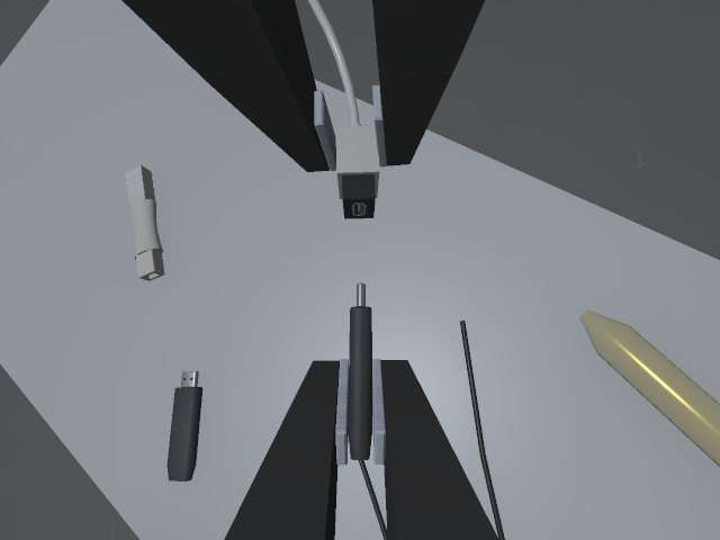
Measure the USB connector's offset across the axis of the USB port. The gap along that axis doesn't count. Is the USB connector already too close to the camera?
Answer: Yes

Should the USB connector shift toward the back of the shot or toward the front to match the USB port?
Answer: Toward the back

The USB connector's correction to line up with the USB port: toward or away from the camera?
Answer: Away

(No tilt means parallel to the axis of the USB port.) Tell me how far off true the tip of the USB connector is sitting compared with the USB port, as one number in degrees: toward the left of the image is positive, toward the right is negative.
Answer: -2°

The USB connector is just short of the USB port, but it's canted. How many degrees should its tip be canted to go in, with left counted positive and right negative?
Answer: +2°
